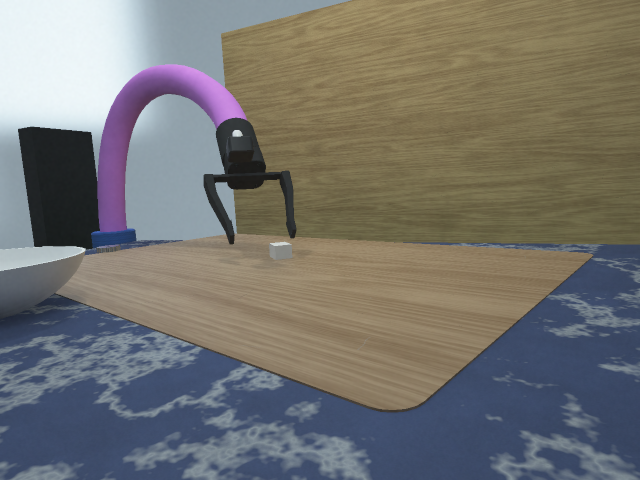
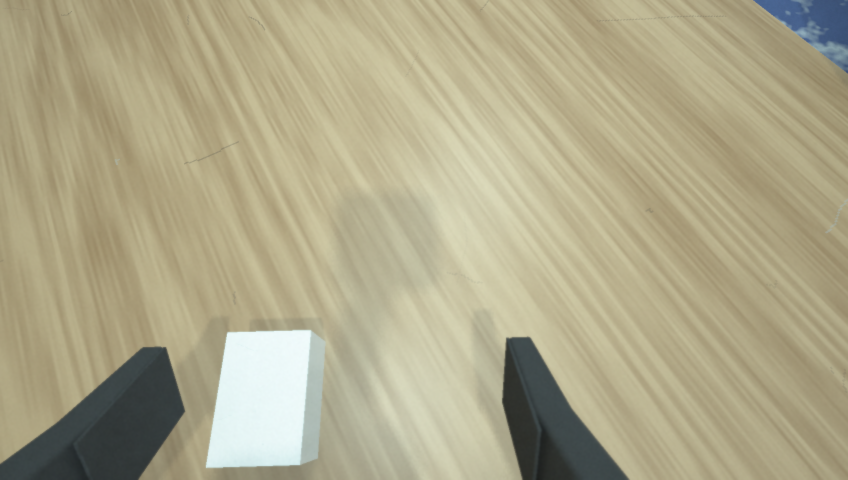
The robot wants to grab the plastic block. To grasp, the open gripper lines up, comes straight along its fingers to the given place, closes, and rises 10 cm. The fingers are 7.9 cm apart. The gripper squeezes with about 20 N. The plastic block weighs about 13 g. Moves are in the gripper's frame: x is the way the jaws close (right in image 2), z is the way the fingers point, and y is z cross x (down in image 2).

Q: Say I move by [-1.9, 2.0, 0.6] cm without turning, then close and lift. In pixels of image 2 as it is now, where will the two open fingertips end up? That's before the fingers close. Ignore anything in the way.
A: [133, 426] and [425, 418]

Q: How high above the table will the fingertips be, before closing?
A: 1.3 cm

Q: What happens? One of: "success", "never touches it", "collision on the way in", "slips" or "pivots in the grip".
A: success
